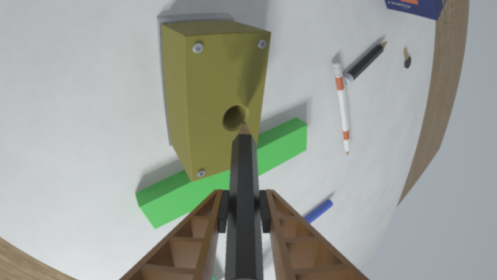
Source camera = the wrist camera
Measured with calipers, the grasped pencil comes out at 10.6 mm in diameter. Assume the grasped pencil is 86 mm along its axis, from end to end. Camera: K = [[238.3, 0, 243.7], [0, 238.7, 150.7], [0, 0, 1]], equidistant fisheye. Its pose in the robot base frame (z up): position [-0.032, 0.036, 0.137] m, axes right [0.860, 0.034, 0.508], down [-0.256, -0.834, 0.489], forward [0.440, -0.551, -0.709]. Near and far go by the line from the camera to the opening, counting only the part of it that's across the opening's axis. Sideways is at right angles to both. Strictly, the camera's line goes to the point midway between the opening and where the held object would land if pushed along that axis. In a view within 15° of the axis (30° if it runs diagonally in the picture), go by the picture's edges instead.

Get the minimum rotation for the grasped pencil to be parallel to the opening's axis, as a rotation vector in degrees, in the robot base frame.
[-2, 30, 3]

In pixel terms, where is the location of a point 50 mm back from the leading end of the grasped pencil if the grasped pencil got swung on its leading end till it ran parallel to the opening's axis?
(313, 188)

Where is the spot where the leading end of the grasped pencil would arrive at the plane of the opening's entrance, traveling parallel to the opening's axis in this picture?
(239, 117)

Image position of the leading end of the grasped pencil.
(244, 121)

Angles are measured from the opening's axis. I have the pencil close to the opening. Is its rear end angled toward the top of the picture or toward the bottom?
Bottom

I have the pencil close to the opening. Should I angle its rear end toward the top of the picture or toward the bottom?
Top

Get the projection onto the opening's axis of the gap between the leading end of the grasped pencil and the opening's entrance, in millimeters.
4.9 mm

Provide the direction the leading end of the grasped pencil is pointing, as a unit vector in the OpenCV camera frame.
[0.00, -0.64, 0.77]

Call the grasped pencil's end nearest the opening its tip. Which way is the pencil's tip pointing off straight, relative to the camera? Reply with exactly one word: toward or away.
away

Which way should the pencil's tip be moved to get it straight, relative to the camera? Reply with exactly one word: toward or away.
toward

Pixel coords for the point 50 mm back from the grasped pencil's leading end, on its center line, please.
(244, 204)

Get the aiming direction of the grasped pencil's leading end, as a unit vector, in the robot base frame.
[0.50, 0.11, -0.86]

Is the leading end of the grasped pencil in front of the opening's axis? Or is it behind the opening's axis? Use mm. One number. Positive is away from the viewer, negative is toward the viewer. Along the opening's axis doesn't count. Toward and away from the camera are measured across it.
1.4

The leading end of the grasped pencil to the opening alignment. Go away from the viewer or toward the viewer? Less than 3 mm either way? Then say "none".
none

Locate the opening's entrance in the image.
(235, 117)

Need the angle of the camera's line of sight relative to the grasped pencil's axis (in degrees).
33 degrees

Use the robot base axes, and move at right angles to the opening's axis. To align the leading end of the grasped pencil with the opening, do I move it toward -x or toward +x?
-x

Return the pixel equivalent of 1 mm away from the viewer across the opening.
1.5

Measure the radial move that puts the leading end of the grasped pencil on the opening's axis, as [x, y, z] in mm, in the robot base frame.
[-2.0, 0.1, 0.0]
